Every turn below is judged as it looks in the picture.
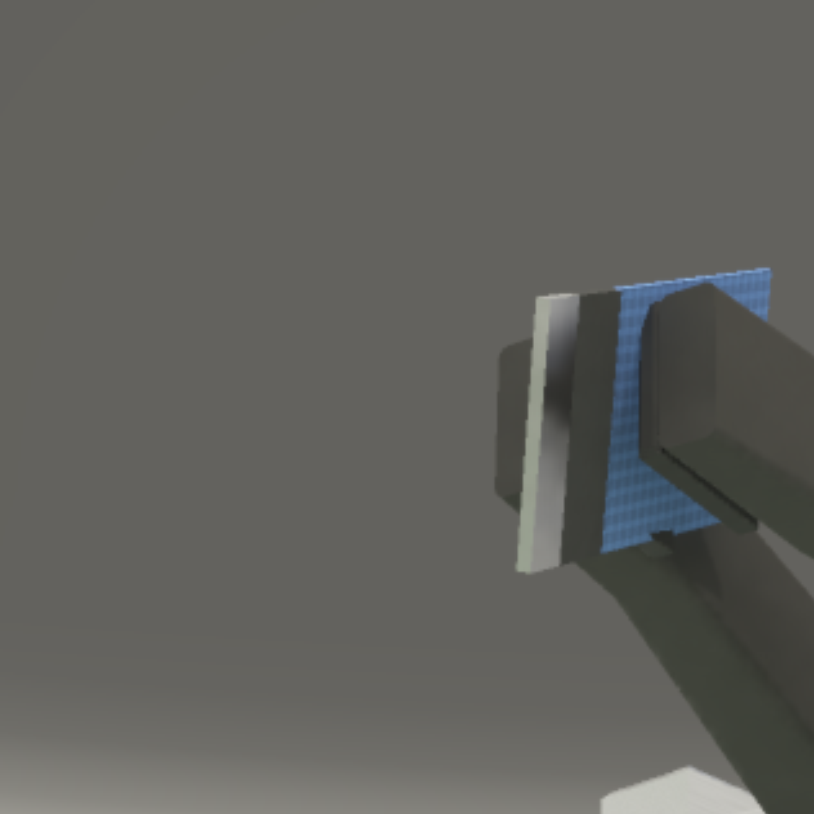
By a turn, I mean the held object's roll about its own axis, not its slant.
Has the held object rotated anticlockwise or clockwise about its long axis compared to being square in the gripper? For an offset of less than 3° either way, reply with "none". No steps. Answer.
Clockwise
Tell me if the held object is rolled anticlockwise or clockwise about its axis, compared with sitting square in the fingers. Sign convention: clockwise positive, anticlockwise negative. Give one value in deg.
+23
